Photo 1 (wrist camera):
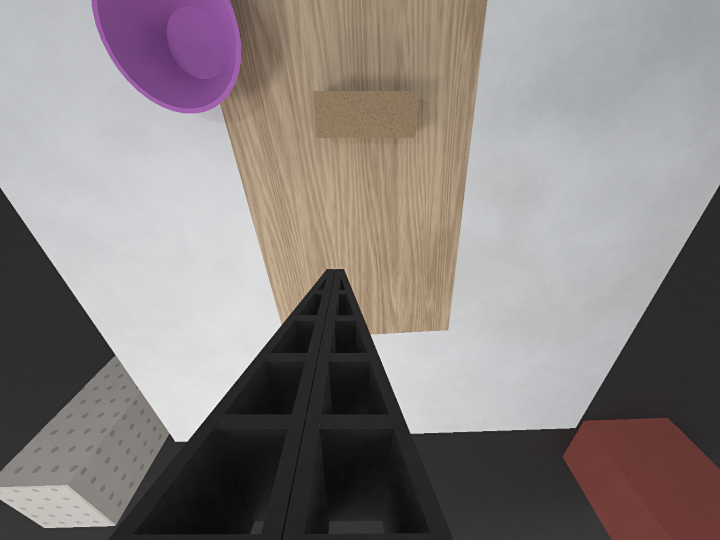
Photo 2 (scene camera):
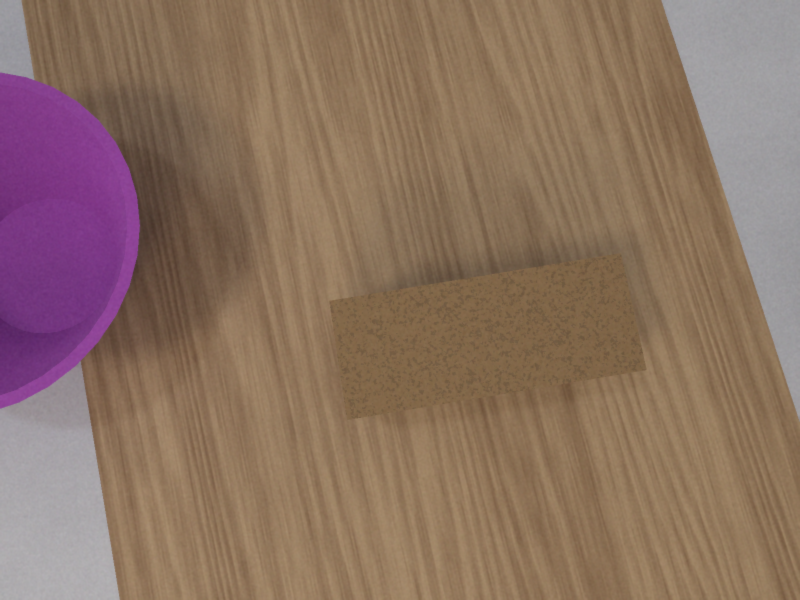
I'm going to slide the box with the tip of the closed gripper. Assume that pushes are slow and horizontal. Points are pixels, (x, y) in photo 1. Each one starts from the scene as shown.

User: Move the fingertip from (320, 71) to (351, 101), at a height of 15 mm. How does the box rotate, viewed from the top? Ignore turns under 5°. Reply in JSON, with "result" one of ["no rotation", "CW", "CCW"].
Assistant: {"result": "CCW"}

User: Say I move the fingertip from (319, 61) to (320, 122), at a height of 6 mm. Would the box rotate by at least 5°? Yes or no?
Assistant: Yes

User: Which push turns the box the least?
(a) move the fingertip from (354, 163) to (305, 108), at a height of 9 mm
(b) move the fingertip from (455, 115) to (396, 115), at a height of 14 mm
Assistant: (b)

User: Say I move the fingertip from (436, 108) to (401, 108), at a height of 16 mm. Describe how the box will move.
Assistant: It slides along with almost no turn.

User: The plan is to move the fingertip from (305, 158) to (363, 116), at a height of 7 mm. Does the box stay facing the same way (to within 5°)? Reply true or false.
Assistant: false

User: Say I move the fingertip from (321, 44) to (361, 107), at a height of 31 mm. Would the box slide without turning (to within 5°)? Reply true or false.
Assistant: false

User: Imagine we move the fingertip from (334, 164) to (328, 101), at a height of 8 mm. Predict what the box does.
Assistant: It slides, and turns clockwise by about 40° (seen from above).
